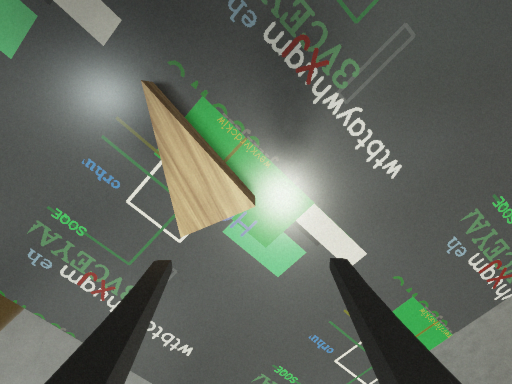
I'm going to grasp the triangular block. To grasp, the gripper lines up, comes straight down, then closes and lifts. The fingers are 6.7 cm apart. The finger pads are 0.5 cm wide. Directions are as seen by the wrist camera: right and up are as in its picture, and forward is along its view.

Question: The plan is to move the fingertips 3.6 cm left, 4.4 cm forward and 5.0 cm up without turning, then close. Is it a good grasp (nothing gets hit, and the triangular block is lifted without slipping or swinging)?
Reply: No.

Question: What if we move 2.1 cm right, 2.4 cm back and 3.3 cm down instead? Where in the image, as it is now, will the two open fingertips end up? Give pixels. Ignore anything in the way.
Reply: [211, 382] and [409, 378]

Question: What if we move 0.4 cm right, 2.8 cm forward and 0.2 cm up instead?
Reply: [196, 245] and [322, 244]

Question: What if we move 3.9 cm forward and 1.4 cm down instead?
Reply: [193, 271] and [311, 269]

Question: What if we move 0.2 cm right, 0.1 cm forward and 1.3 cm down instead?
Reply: [176, 294] and [332, 292]
